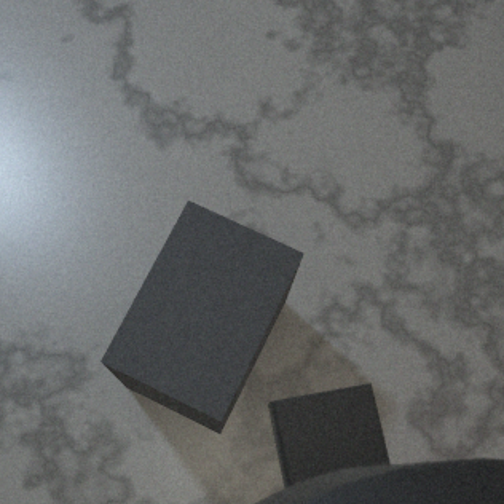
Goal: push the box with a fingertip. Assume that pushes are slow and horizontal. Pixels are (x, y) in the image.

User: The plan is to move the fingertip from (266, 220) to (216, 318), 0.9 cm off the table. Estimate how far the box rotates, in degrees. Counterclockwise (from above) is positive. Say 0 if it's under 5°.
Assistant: 0

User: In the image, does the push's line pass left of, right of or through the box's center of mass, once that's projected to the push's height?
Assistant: Through it

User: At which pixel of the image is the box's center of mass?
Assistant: (205, 328)

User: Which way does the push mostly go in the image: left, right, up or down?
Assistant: down
